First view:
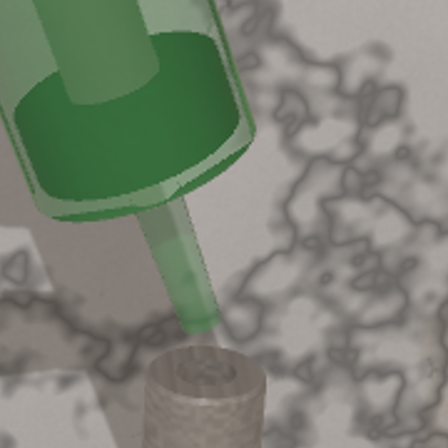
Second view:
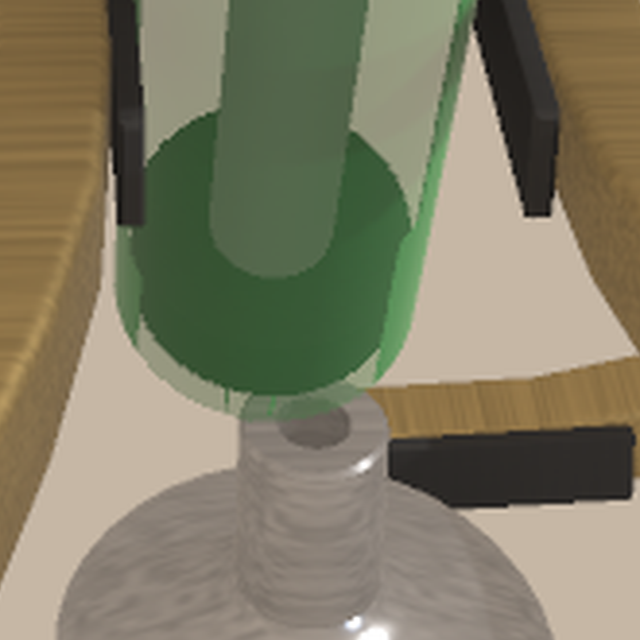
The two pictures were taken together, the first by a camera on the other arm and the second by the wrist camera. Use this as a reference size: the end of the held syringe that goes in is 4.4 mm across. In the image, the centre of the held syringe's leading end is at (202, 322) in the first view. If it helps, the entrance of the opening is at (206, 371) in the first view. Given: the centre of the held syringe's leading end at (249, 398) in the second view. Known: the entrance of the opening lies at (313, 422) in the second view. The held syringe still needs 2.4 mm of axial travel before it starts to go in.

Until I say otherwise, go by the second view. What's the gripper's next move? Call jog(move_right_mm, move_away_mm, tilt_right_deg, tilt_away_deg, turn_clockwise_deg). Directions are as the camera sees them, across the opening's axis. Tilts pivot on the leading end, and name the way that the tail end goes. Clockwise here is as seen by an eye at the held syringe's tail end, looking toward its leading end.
jog(4.4, 0.6, -3, 21, 0)

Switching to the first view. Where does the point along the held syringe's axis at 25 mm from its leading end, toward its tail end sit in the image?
(107, 63)

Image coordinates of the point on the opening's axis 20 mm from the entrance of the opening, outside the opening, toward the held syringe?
(220, 151)

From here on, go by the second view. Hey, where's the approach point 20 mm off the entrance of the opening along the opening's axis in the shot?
(323, 189)

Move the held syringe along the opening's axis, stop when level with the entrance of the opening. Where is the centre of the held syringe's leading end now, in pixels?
(249, 424)

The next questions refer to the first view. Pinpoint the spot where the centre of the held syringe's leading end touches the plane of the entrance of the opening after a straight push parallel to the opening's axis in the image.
(200, 347)

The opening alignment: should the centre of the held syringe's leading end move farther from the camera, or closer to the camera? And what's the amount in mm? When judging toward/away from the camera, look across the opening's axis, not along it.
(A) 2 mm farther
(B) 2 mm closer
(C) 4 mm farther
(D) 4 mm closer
D

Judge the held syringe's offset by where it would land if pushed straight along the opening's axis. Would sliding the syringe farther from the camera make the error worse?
Yes
